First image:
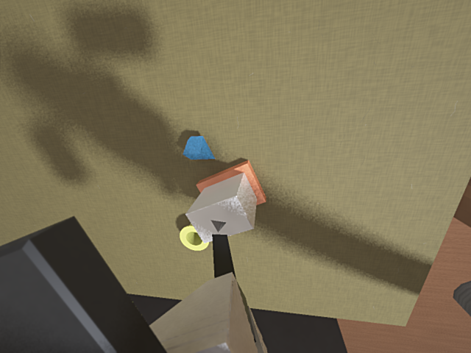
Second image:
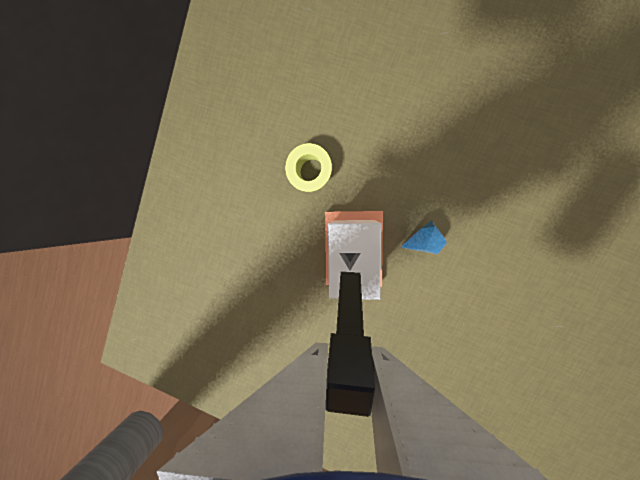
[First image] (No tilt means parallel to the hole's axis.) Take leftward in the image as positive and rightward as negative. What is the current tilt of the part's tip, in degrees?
14°

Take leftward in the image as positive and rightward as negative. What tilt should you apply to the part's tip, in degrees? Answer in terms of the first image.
-14°

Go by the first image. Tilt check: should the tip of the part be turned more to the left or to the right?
right

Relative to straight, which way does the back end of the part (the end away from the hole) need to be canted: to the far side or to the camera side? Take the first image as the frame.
Far side

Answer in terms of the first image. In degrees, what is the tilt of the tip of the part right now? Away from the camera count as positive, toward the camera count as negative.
+15°

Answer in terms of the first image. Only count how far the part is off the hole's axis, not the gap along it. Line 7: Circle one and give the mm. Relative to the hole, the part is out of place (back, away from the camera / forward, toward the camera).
Forward, toward the camera, 4.4 mm

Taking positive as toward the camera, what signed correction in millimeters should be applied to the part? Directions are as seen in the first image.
-4.4 mm

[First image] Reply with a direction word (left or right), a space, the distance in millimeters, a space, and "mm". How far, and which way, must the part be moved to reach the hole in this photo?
left 4.0 mm

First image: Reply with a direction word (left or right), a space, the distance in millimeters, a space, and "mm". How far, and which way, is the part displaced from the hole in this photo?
right 4.0 mm
